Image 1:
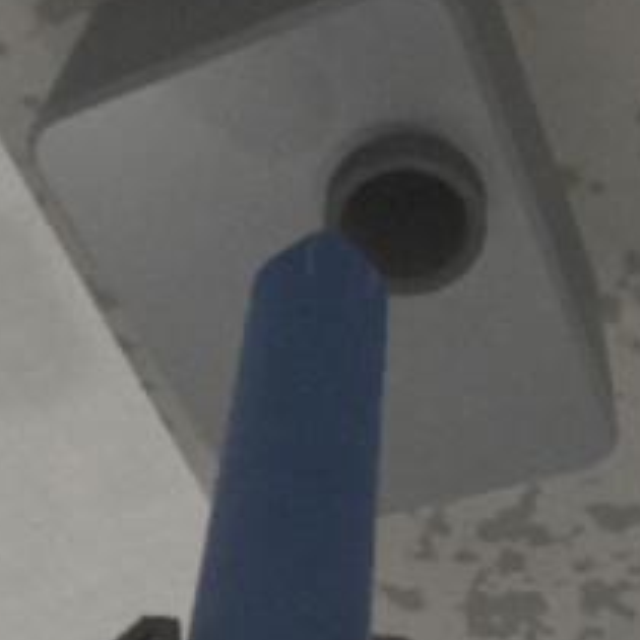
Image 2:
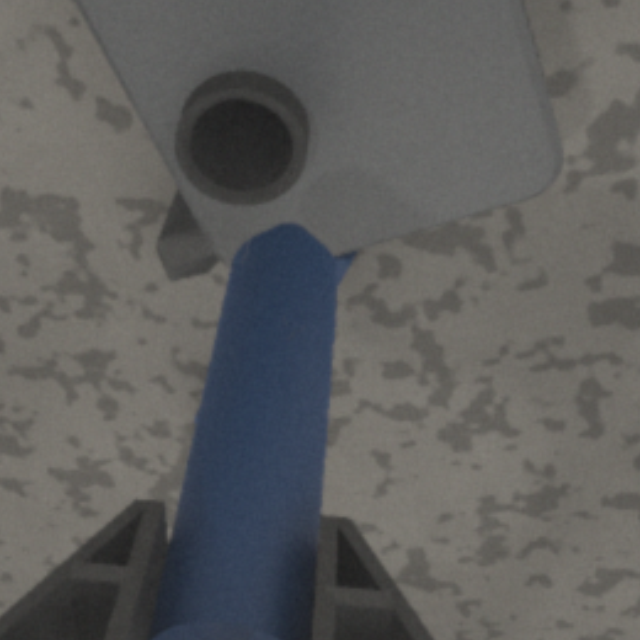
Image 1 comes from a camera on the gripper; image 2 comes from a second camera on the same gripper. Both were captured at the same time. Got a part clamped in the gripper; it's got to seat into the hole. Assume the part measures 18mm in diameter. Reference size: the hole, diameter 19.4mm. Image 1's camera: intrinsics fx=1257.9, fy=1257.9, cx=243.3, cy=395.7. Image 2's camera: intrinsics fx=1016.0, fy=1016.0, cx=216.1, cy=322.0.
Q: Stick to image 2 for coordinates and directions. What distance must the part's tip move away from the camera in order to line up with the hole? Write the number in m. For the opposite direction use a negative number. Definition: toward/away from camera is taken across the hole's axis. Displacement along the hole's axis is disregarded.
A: -0.0056

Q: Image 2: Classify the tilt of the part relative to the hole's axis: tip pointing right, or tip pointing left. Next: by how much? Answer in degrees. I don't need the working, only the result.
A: right, 1°

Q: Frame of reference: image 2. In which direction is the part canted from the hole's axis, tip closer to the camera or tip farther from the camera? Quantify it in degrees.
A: farther, 2°

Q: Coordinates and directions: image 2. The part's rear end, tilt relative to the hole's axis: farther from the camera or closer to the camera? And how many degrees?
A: closer, 2°

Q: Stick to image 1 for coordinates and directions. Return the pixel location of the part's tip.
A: (325, 251)

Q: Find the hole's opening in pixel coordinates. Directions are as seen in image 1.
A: (403, 229)

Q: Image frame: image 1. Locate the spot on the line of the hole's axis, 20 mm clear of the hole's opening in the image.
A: (399, 307)

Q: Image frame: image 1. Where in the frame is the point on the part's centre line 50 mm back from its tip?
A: (292, 523)

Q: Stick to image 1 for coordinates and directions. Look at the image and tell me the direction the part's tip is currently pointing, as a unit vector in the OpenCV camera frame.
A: [0.12, -0.67, 0.73]

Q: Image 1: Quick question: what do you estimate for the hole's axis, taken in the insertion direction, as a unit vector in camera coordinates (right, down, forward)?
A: [0.13, -0.64, 0.76]

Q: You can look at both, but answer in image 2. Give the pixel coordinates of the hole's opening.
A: (240, 149)

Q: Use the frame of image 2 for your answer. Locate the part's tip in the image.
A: (289, 240)

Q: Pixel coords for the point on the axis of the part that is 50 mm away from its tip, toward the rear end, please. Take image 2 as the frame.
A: (259, 441)

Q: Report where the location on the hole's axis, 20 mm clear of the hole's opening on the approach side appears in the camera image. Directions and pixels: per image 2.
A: (227, 210)

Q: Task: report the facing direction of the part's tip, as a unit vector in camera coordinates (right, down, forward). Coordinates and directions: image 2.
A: [0.14, -0.61, 0.78]

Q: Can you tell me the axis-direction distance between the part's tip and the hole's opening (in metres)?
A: 0.0177 m

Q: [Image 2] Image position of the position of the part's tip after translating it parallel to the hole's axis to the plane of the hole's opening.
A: (296, 185)

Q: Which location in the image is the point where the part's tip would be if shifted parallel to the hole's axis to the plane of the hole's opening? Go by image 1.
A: (334, 185)

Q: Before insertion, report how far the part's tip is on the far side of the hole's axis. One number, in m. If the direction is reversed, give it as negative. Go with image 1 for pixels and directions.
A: -0.0066

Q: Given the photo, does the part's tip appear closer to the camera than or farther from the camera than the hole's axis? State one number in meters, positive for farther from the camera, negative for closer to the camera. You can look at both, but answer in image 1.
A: -0.0066
